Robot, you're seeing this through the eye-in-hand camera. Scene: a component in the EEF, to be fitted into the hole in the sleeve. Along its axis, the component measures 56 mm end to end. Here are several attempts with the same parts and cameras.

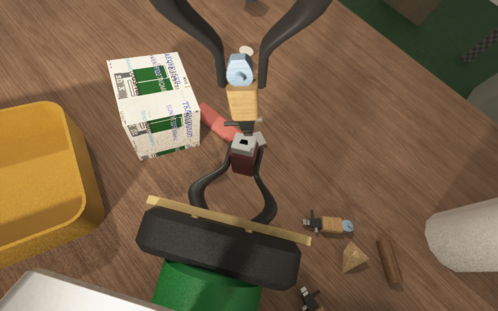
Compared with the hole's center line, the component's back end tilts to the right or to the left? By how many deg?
4° left
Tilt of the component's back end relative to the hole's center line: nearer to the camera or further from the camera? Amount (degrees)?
3° further
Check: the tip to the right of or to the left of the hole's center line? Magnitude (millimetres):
2.9 mm right
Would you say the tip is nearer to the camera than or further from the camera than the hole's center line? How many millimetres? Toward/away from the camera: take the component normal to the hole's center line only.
0.9 mm nearer

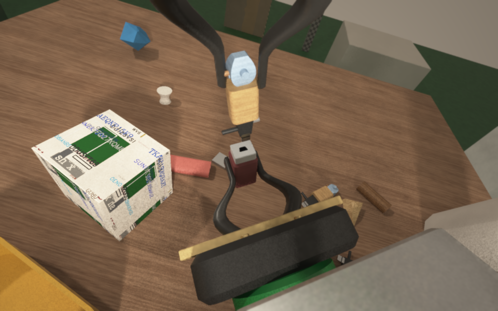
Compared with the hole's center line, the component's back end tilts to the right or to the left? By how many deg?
3° left
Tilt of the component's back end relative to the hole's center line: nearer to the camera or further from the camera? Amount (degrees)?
0°
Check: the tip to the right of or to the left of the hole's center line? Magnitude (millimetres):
1.5 mm right
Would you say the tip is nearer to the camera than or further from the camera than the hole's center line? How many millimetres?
4.2 mm nearer

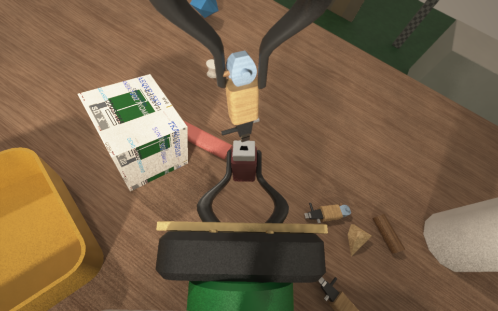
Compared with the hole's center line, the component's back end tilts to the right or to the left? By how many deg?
2° left
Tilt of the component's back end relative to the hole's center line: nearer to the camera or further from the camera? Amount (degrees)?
6° further
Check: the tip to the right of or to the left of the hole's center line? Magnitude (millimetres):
0.6 mm right
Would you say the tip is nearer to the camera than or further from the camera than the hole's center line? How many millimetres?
3.5 mm nearer
